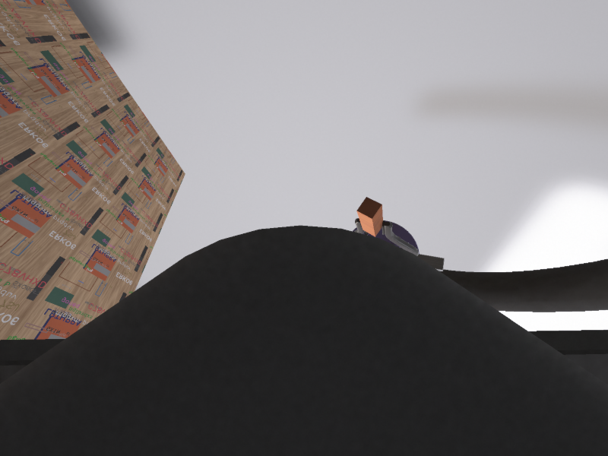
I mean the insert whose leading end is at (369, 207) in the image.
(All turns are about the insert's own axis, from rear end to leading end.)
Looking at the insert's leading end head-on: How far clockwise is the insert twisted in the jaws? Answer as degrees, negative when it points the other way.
23
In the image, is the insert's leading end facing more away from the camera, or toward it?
Toward
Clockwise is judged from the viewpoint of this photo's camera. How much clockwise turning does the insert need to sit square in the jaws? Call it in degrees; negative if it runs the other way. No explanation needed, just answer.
-23
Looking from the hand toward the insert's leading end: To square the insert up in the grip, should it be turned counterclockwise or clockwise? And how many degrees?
23° clockwise
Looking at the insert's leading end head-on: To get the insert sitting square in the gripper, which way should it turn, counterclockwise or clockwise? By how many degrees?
23° counterclockwise
